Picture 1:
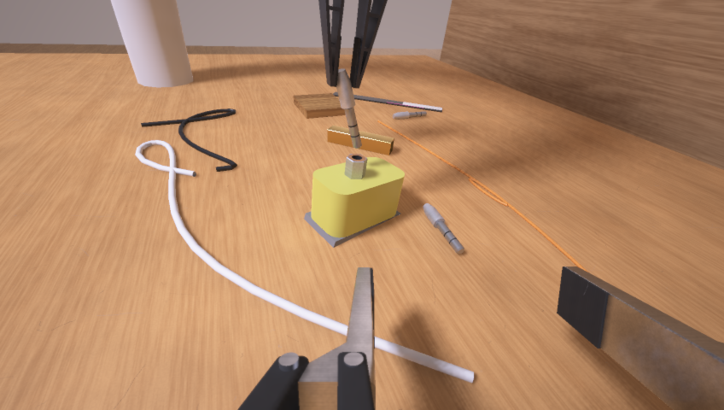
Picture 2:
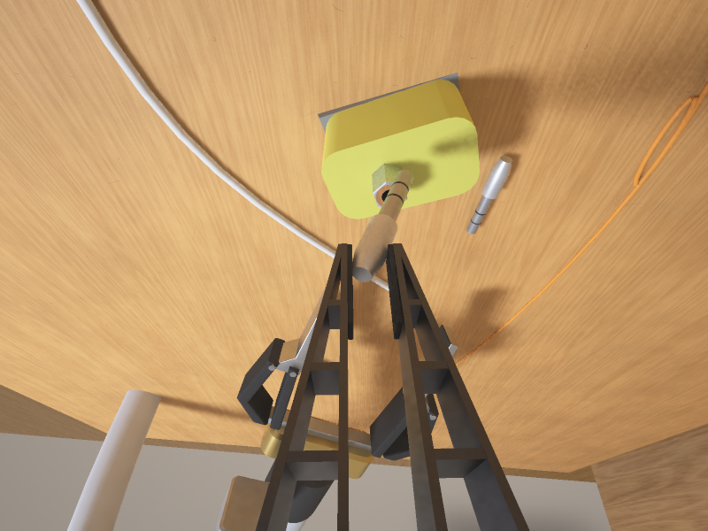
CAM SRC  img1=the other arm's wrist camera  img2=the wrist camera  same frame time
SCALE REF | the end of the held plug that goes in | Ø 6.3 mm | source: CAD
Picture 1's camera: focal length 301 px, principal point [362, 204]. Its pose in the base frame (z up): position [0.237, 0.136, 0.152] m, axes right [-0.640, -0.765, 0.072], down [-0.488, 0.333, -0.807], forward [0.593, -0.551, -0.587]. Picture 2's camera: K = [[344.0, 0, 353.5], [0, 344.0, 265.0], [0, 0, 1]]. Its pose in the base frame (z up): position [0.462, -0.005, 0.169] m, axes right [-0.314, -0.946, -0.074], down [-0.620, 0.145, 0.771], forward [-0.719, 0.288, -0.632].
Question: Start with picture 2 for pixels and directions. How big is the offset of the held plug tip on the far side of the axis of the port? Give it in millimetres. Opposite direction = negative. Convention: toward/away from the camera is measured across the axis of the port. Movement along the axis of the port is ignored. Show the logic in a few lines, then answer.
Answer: Picture 2: tip at [405, 175], port at [390, 196]
Picture 1: tip at [357, 146], port at [357, 157]
Let g be the gap along the axis, d the offset away from picture 2's camera, and s the offset to the right in picture 2
s ≈ 7.0 mm
In picture 2 it looks -6.9 mm out along the axis: 0.62 g + 0.78 d - 0.03 s = -6.9
In picture 1 it looks 7.4 mm out along the axis: 0.91 g - 0.33 d + 0.24 s = 7.4
Solving: g = 2.5 mm, d = -10.5 mm
=> -10.5

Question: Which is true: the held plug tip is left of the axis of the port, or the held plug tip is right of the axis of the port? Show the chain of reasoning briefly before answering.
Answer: Tip at [405, 175], port at [390, 196]
Gap along the axis ≈ 2.4 mm
Pushed straight in, it lands at [405, 172]
Its miss has a component of 18.0 px right
Scale that way ≈ 2.58 px/mm
Offset = 18.0 / 2.58 = 7.0 mm
=> Right

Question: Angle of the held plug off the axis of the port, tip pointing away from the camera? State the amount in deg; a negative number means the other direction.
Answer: 5
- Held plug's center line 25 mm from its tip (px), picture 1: [350, 113]
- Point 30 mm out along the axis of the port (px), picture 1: [362, 113]
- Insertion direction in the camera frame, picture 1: [-0.13, 0.83, 0.54]
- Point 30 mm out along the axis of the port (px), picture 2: [395, 250]
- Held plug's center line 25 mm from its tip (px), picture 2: [387, 216]
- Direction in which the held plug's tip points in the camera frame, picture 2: [0.34, -0.70, 0.63]
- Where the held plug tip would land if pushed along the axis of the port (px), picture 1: [357, 150]

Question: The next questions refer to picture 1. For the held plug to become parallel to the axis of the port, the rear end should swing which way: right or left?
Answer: Right
